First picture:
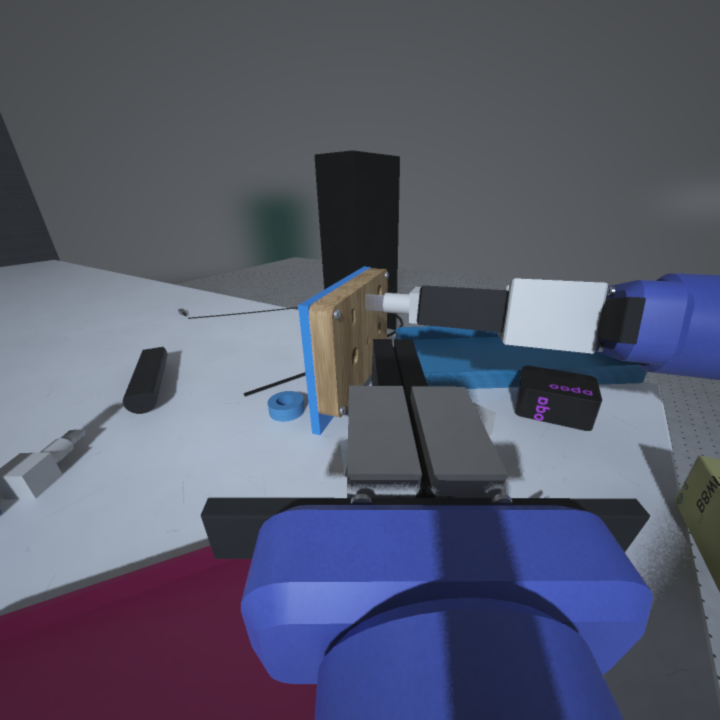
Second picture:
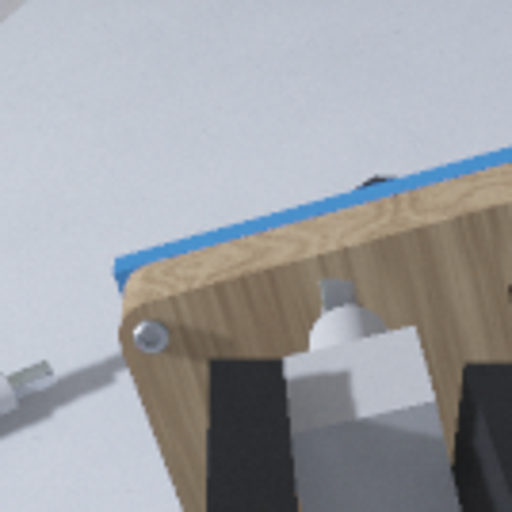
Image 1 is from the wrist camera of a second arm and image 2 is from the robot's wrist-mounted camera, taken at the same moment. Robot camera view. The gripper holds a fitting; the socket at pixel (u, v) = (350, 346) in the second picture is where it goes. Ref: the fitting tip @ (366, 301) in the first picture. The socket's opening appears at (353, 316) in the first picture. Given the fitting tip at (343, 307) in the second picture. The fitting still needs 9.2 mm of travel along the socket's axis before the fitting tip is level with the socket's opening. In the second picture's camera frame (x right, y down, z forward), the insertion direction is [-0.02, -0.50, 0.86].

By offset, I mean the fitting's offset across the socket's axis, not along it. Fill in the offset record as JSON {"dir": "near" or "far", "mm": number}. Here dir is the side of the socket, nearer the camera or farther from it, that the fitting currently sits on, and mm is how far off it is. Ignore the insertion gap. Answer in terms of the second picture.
{"dir": "near", "mm": 11}
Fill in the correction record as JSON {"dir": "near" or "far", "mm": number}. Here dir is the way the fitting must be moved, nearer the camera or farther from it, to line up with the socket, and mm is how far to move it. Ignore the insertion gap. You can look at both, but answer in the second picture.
{"dir": "far", "mm": 11}
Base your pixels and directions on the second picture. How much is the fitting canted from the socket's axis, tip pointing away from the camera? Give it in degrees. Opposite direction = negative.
1
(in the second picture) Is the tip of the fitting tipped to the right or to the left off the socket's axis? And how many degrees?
0°
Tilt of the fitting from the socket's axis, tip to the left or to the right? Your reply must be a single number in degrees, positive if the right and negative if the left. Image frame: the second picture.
0
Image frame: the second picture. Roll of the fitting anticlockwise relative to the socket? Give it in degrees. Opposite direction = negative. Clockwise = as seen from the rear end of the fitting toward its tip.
-1
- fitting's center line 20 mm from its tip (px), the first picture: (395, 303)
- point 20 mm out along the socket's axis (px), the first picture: (381, 319)
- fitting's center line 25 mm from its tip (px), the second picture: (357, 385)
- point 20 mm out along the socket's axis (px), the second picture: (361, 407)
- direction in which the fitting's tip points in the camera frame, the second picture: [-0.01, -0.50, 0.87]
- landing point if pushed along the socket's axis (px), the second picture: (338, 282)
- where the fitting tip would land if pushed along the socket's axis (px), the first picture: (353, 300)
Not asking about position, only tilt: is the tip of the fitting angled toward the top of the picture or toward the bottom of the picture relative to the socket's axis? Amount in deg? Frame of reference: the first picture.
down, 1°
